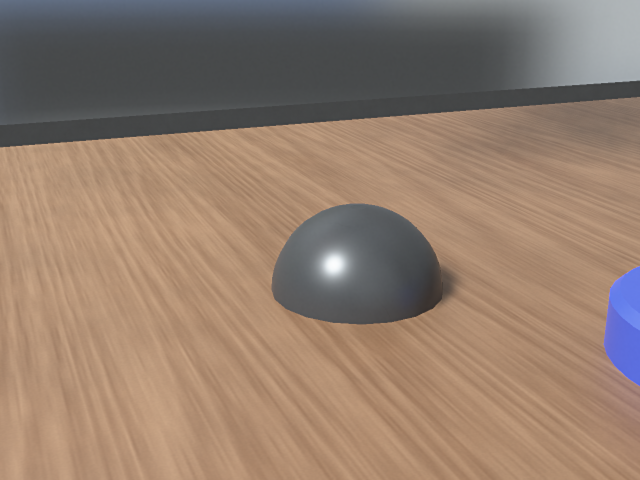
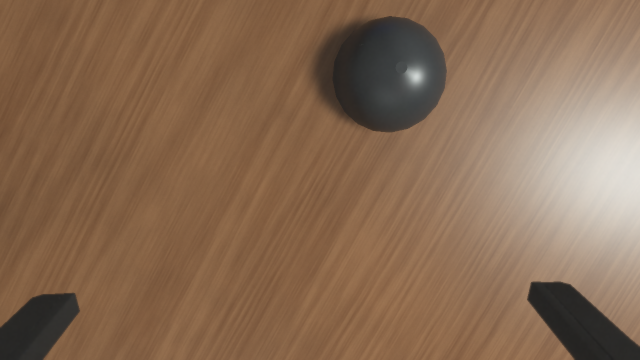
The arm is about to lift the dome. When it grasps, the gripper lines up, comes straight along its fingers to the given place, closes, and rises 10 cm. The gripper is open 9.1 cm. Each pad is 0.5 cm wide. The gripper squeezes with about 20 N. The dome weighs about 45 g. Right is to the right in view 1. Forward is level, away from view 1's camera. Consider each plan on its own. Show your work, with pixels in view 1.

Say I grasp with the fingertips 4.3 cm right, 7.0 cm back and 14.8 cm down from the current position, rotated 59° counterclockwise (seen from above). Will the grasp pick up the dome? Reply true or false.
Open fingertips: (367, 211) and (474, 283)
Their height above the table: 1.6 cm
Way in: clear.
The fingers overlap it by 1.2 cm from their tips.
They meet a corner or a slope.
That's too steep for friction to hold.
Answer: false

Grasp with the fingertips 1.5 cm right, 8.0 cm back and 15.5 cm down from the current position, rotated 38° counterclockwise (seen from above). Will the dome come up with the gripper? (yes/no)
Open fingertips: (340, 230) and (347, 316)
Their height above the table: 0.9 cm
Way in: clear.
The fingers overlap it by 2.3 cm from their tips.
Width at the pads: 6.1 cm
Once gripped, the pads press on it about 25° from head-on.
Weight: about 45 g
Center of mass: (357, 258)
The pads can hold that.
Answer: yes

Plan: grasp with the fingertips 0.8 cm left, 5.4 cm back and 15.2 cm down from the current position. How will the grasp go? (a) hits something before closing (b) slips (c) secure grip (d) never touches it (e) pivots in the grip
Open fingertips: (207, 269) and (352, 212)
Their height above the table: 1.2 cm
Way in: clear.
Between the pads: nothing. They close 0.6 cm to the side of it.
Answer: d

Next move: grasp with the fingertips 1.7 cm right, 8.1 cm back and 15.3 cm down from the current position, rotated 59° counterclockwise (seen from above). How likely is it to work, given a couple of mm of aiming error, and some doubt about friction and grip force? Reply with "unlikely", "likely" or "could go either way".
Open fingertips: (306, 230) and (399, 310)
Their height above the table: 1.1 cm
Way in: clear.
The fingers overlap it by 2.2 cm from their tips.
Width at the pads: 6.0 cm
Once gripped, the pads press on it about 25° from head-on.
Weight: about 45 g
Center of mass: (357, 258)
The pads can hold that.
Answer: likely
